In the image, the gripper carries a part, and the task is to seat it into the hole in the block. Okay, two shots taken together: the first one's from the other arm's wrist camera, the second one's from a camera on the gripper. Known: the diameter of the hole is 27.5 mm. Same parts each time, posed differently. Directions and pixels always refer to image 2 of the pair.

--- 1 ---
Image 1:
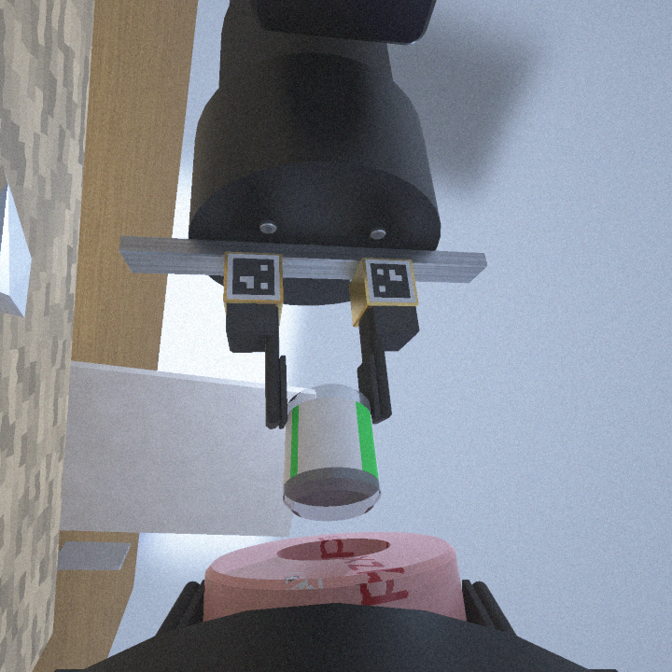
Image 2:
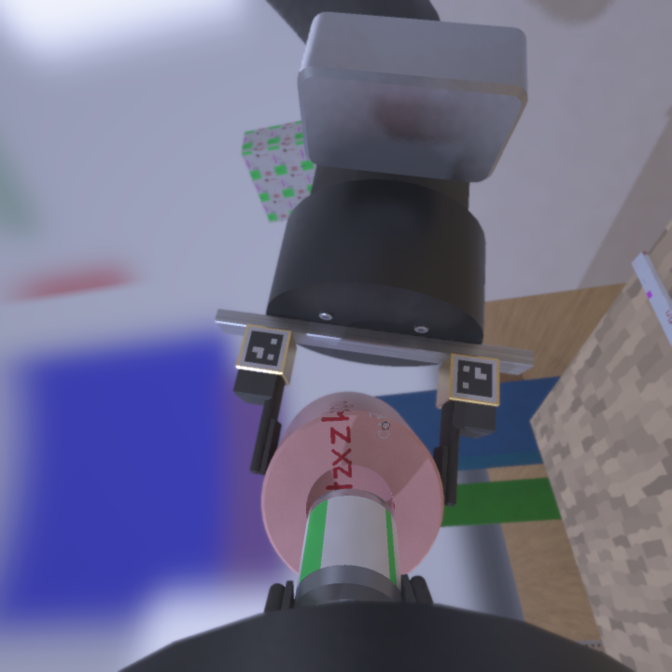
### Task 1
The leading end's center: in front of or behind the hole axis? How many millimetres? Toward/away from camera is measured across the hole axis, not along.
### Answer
2.2 mm in front
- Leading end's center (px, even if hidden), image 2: [351, 516]
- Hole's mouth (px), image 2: [350, 509]
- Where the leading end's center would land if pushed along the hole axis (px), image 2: [350, 502]

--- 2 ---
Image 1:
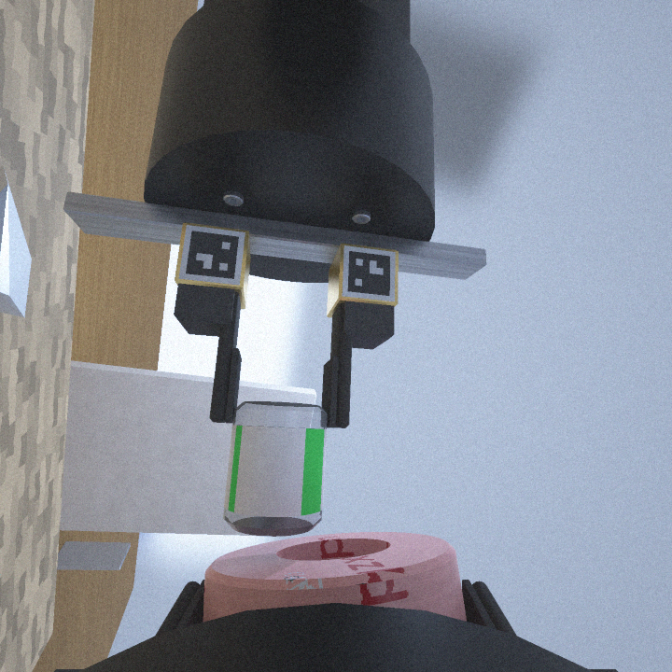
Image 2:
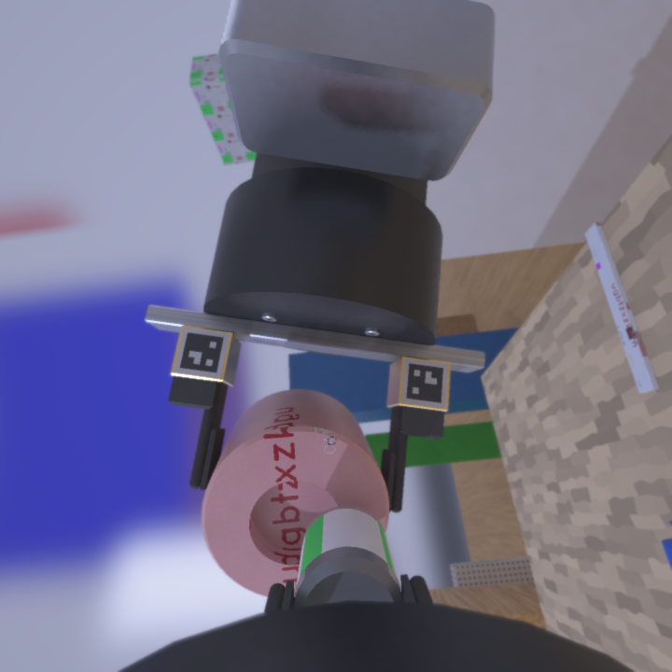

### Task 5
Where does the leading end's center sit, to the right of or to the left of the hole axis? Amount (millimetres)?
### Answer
14.1 mm right

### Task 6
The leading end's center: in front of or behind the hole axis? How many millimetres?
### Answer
4.6 mm behind
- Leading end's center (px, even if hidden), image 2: [345, 543]
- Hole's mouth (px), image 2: [295, 523]
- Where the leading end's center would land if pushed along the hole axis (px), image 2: [342, 530]
